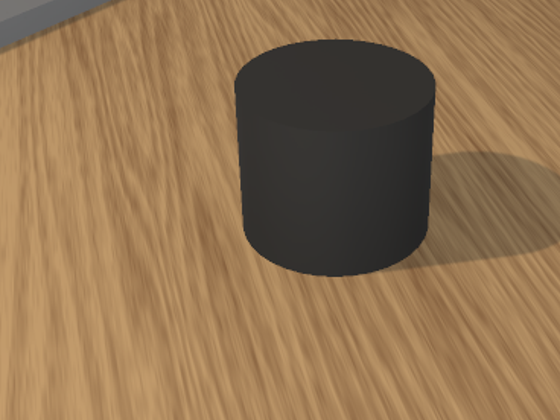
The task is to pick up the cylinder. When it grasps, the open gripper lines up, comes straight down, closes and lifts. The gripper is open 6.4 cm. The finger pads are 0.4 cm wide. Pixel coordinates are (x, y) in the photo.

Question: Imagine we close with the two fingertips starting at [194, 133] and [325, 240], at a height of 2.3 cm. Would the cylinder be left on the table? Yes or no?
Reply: Yes
